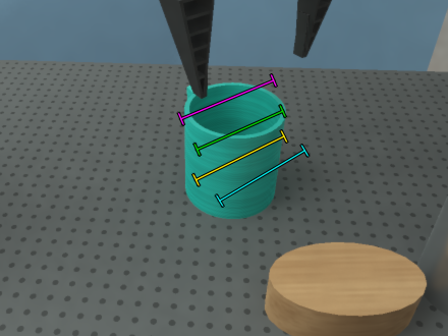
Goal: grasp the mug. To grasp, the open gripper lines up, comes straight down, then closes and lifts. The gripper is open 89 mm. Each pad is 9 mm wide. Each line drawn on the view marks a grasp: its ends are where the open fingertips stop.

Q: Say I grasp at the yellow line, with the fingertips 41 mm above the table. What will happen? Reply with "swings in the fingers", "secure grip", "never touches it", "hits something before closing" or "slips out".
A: secure grip
